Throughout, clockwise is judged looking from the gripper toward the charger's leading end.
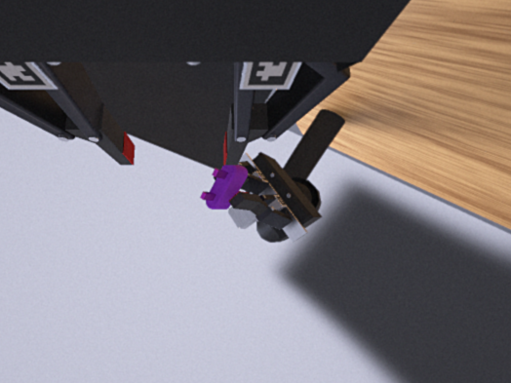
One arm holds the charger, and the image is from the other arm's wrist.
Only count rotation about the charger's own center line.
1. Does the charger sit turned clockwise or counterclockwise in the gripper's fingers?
clockwise
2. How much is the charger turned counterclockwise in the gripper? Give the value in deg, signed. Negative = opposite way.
-19
